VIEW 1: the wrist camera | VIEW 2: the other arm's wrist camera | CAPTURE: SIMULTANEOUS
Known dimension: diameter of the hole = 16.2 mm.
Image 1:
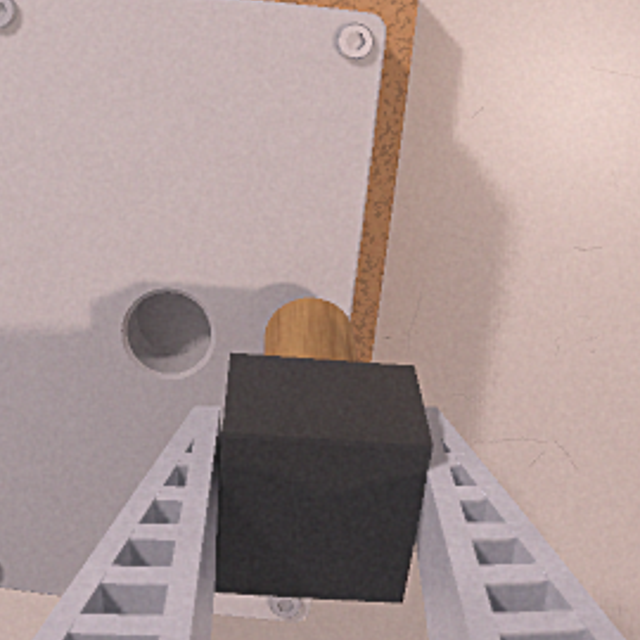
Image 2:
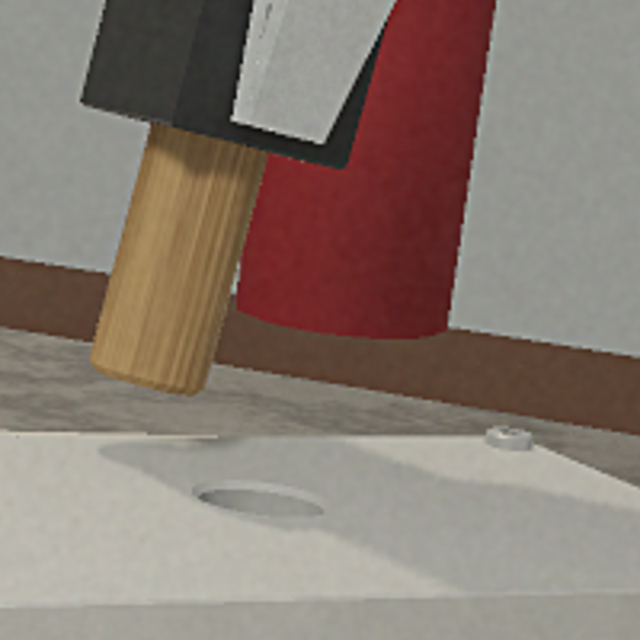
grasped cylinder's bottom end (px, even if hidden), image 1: (309, 335)
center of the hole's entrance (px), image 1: (168, 334)
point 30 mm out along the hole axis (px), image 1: (147, 386)
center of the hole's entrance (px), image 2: (262, 498)
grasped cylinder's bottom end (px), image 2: (144, 382)
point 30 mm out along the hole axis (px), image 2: (291, 264)
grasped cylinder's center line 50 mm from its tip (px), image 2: (242, 14)
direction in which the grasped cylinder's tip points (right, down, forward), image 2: [-0.24, 0.95, 0.18]
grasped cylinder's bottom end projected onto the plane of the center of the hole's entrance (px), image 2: (136, 449)
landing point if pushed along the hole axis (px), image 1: (308, 321)
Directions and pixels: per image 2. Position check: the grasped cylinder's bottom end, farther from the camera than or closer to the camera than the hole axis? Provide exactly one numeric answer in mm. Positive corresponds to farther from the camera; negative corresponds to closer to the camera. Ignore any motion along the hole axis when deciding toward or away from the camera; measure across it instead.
20.5
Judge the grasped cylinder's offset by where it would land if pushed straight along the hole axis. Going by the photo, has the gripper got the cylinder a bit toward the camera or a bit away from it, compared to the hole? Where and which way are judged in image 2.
A bit away from the camera, 20.5 mm.
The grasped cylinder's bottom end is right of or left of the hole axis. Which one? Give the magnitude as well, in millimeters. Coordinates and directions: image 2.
left, 17.0 mm
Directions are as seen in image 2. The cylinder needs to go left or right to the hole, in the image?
Right
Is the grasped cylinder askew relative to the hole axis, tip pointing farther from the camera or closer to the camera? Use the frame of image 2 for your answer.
closer
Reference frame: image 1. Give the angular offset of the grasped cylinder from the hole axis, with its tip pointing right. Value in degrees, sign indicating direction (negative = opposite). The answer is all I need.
-2
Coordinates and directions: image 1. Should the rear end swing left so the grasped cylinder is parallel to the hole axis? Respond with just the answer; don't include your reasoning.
yes
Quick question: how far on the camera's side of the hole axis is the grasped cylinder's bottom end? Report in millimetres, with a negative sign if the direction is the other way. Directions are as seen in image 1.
7.4
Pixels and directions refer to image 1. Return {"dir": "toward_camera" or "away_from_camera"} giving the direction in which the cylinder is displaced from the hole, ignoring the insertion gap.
{"dir": "toward_camera"}
